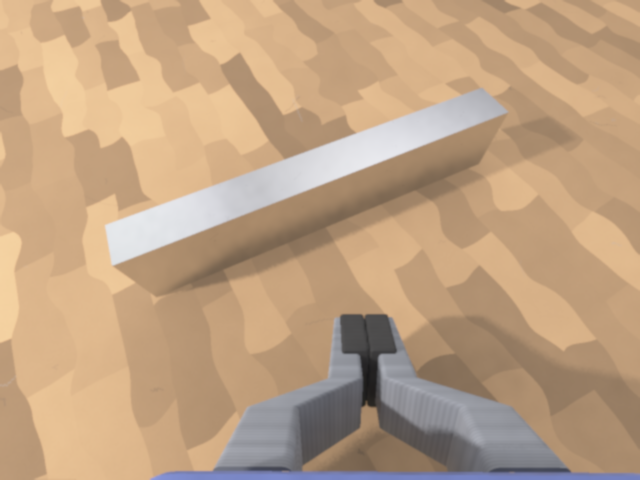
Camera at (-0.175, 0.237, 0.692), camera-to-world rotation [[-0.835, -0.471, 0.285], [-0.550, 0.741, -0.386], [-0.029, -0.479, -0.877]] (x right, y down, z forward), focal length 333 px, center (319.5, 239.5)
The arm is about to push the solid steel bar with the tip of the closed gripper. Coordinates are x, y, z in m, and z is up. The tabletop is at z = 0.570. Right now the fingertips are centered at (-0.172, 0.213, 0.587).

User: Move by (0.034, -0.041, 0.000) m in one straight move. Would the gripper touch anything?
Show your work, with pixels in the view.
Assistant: Path of the gripper's tip: (362, 341) to (338, 199)
Height above the table: 0.017 m to 0.017 m
After 0.046 m, a finger hits the solid steel bar at (319, 192).
Answer: Yes

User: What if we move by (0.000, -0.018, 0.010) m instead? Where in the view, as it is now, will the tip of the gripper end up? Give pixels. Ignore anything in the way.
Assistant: (396, 282)
